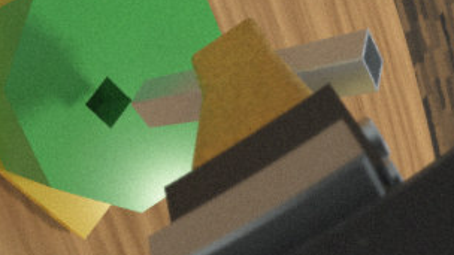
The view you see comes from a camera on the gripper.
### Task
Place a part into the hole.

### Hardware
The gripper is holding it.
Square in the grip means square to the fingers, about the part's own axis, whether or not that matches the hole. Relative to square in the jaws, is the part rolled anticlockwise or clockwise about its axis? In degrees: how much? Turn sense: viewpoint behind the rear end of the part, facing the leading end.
3° clockwise

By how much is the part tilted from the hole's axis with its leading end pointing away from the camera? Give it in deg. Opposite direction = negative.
-18

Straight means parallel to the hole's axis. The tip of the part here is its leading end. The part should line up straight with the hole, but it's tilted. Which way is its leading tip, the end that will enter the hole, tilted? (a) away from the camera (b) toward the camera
b

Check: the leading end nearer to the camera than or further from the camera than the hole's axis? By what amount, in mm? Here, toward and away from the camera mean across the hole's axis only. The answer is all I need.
1.9 mm further

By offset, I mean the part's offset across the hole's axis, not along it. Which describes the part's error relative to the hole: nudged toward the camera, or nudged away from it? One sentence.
It's nudged away from the camera.

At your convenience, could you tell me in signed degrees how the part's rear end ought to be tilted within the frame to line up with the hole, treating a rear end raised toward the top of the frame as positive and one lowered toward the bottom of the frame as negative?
-7°

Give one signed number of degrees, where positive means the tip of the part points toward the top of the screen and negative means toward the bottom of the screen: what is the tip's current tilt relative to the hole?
-7

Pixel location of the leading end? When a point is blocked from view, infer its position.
(147, 103)

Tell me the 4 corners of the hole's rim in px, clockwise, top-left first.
(107, 76), (132, 100), (110, 128), (84, 104)

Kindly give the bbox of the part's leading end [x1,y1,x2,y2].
[130, 78, 164, 129]

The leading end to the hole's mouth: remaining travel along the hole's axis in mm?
20.3 mm

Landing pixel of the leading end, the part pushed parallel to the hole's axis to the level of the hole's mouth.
(114, 103)

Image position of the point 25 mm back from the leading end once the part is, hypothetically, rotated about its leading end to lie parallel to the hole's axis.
(200, 103)
